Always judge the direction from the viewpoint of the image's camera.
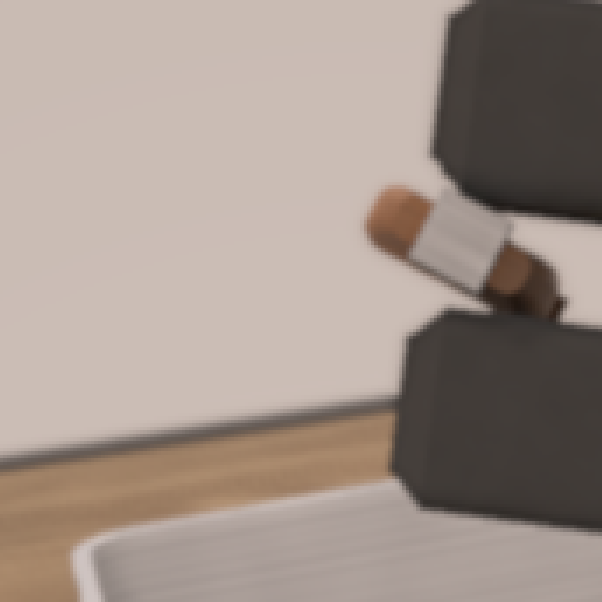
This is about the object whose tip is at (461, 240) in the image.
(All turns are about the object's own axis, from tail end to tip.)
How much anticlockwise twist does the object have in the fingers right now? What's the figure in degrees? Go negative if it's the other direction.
-19.8

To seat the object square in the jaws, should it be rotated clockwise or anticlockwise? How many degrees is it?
Anticlockwise, 19.8 degrees
